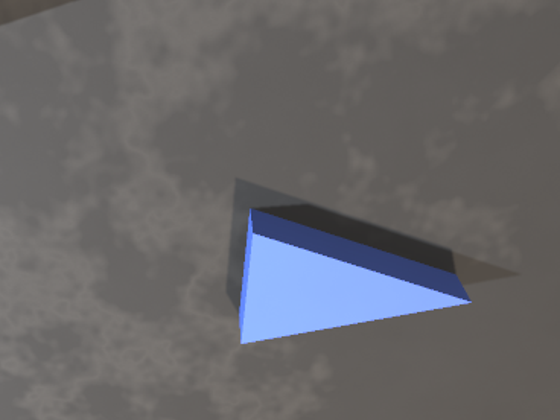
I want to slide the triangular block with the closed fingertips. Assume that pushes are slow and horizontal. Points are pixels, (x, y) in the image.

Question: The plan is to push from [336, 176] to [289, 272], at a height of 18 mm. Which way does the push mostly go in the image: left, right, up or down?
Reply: down

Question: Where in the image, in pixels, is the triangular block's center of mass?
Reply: [318, 281]

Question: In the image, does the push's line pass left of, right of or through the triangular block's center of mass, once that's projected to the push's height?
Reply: Left of it

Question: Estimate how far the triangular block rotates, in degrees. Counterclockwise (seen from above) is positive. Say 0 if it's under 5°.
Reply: 21
